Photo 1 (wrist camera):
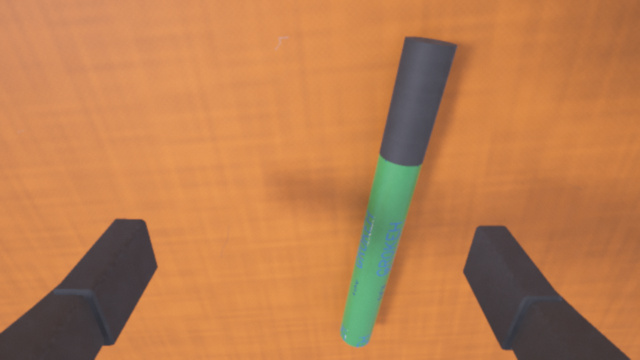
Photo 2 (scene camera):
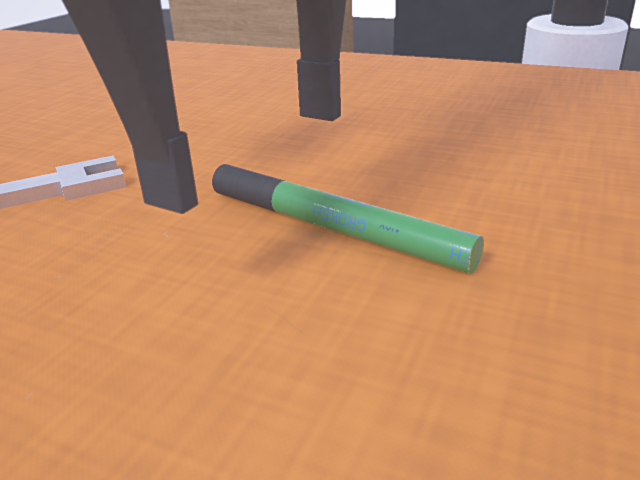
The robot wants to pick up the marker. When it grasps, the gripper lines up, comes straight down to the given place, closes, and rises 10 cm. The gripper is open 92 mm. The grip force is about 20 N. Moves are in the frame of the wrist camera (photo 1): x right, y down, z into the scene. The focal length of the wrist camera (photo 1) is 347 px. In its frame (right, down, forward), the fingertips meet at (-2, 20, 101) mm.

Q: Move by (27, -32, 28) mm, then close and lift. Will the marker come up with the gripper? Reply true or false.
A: true
